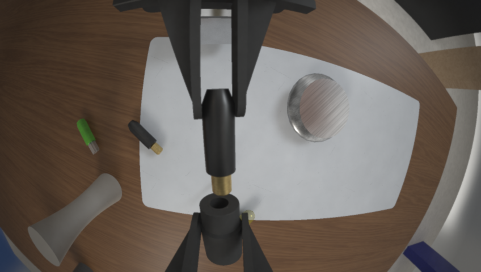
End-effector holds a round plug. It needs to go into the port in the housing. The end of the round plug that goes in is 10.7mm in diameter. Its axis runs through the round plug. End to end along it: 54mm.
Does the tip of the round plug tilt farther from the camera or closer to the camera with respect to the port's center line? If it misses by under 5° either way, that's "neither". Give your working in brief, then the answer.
If it were straight, the round plug would be seen about 56° from end-on
It's seen about 56° from end-on
Its tail end leans 56 - 56 = 0°
Answer: neither
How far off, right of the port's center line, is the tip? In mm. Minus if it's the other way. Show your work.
Tip at (222, 192), port at (219, 202)
Gap along the axis ≈ 8.5 mm
Pushed straight in, it lands at (223, 204)
Its miss has a component of 3.7 px right
Scale that way ≈ 1.74 px/mm
Offset = 3.7 / 1.74 = 2.1 mm
Answer: 2.1
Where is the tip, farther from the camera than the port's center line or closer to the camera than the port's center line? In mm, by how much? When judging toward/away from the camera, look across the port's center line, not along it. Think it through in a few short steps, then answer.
Tip at (222, 192), port at (219, 202)
Gap along the axis ≈ 8.5 mm
Pushed straight in, it lands at (223, 204)
Its miss has a component of 1.5 px closer to the camera
Scale that way ≈ 1.04 px/mm
Offset = 1.5 / 1.04 = 1.4 mm
Answer: Closer, 1.4 mm
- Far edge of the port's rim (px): (218, 197)
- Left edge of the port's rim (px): (209, 203)
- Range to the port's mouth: 10.7 cm
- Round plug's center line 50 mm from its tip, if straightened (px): (217, 98)
